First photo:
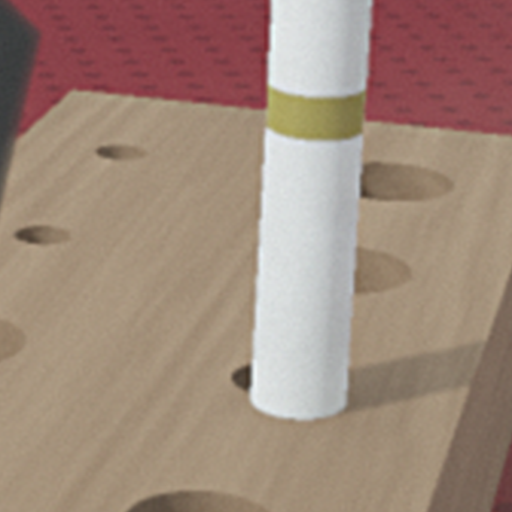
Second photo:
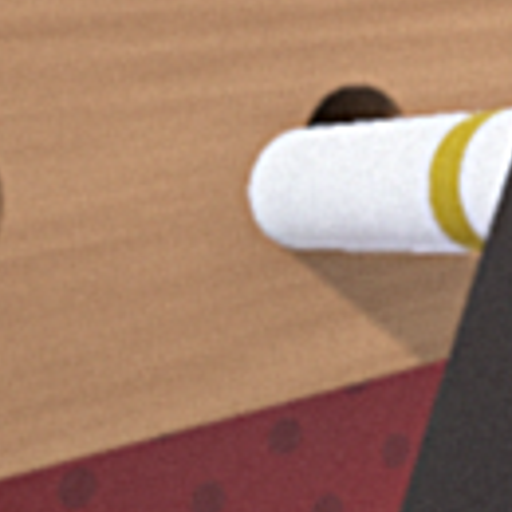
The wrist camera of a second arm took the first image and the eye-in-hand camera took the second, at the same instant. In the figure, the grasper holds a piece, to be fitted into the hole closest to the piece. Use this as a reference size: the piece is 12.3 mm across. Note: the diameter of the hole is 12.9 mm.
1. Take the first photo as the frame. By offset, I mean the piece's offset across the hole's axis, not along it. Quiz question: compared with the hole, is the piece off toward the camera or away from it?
Toward it
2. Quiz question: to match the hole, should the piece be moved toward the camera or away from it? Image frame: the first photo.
Away from it
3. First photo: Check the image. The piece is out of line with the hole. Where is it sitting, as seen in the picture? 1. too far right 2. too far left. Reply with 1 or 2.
1
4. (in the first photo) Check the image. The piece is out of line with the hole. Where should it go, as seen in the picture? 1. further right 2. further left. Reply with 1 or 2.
2
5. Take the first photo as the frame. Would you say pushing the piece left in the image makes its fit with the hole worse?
No
